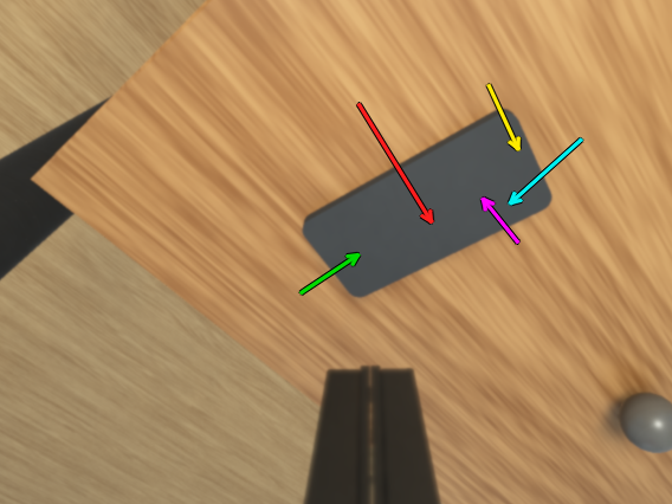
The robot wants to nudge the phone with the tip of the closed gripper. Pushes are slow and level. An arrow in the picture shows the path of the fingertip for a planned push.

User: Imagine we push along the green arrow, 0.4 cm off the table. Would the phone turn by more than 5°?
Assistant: No.
